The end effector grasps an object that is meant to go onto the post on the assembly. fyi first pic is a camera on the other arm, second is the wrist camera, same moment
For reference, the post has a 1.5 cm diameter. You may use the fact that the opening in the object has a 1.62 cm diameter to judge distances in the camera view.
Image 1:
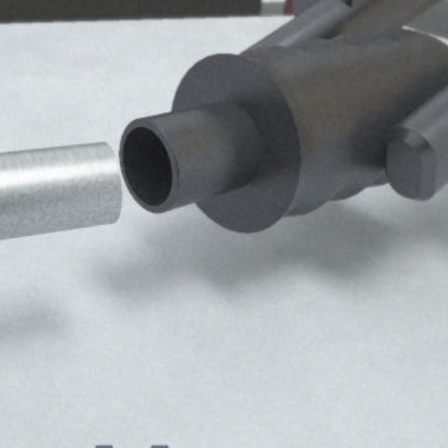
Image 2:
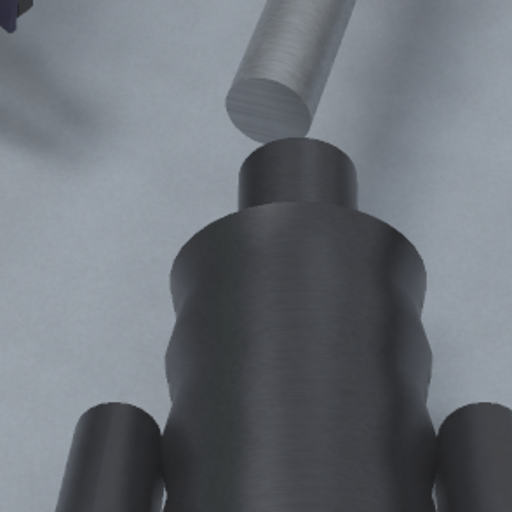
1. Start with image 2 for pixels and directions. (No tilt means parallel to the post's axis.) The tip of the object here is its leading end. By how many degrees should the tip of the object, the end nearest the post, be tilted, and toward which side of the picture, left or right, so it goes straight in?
14.9° to the right
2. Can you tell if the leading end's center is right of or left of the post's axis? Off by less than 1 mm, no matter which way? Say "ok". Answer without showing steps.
Right
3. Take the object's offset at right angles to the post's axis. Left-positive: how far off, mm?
-8.4 mm
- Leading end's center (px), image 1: (146, 166)
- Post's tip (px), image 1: (107, 182)
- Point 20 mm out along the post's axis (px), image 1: (205, 170)
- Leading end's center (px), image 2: (297, 178)
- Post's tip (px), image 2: (268, 113)
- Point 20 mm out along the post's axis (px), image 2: (234, 199)
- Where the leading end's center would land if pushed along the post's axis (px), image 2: (314, 131)
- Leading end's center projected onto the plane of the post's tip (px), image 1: (93, 173)
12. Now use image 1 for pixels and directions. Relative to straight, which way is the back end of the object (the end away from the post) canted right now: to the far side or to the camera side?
Far side
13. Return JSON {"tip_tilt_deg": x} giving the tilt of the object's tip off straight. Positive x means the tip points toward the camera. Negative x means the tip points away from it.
{"tip_tilt_deg": 13.8}
